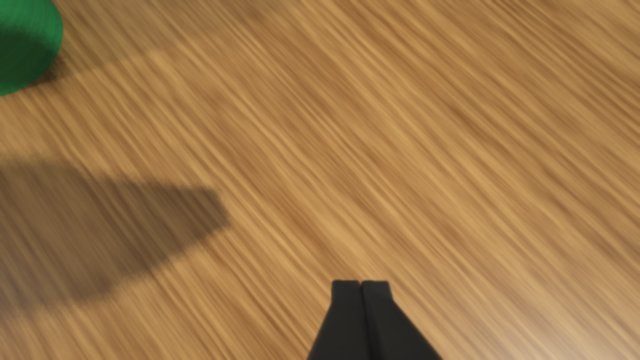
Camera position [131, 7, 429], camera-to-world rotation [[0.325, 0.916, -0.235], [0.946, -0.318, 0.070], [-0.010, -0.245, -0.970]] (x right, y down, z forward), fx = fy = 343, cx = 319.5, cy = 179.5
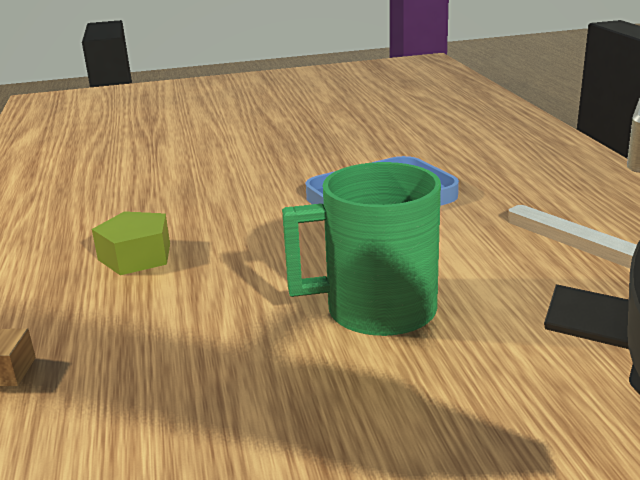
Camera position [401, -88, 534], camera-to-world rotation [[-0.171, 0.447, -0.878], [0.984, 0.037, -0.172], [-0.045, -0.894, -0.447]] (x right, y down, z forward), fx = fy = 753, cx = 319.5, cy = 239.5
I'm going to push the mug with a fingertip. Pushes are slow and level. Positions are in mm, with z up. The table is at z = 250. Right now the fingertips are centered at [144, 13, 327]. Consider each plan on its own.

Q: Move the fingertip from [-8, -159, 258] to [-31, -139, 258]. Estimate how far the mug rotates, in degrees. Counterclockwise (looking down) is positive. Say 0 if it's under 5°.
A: 11

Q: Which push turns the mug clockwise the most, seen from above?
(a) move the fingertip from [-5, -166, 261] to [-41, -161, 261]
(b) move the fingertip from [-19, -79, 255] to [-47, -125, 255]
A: (a)
